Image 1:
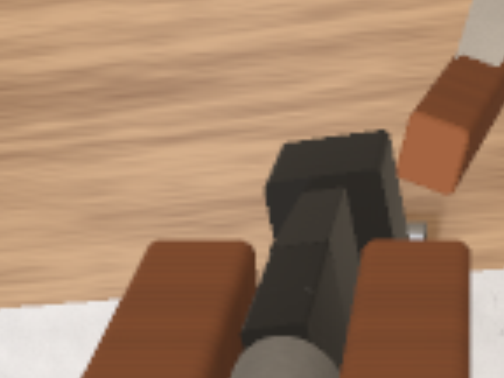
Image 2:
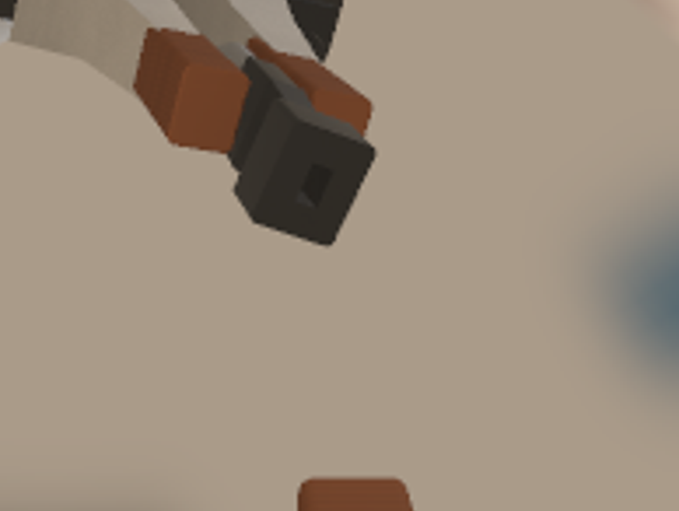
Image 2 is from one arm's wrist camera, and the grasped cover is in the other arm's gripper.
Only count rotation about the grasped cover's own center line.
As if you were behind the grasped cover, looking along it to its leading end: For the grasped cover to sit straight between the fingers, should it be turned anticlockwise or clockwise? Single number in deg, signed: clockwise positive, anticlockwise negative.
8.7
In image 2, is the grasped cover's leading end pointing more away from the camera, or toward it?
Toward
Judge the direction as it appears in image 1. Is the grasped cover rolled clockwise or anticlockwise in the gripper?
Anticlockwise
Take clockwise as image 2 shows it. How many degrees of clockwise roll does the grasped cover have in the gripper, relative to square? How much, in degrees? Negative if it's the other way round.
8.7
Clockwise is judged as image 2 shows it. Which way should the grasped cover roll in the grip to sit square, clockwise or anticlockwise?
Anticlockwise
